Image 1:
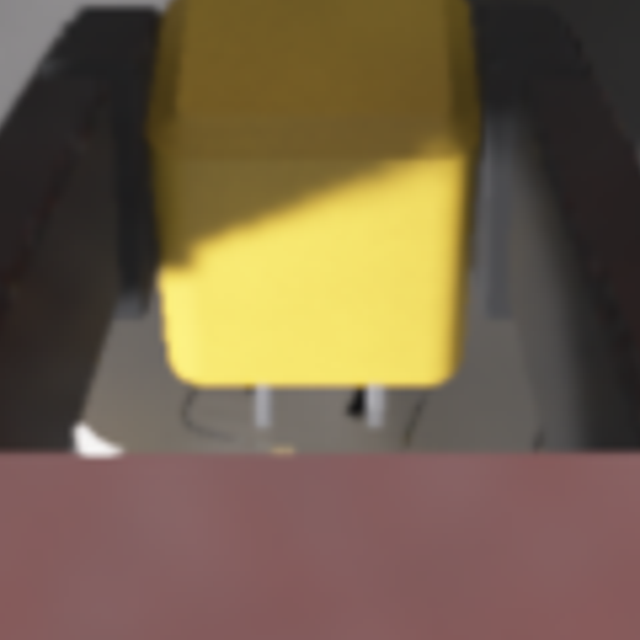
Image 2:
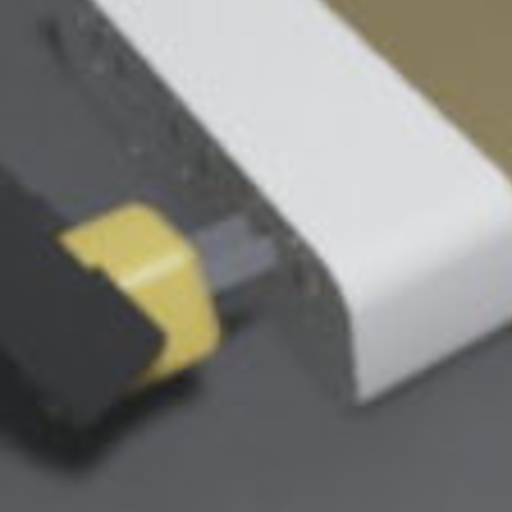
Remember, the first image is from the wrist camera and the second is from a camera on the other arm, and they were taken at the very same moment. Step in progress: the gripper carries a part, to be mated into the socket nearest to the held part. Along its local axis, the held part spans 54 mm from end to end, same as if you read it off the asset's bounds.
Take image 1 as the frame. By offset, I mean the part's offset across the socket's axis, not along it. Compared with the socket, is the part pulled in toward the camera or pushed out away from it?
Pulled in
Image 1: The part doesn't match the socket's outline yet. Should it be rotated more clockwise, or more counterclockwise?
It should be rotated more clockwise.
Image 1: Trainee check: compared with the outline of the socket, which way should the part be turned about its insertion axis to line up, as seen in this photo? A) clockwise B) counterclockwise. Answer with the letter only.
A
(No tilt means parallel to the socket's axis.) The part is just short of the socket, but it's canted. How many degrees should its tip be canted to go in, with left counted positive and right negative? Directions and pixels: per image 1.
-3°
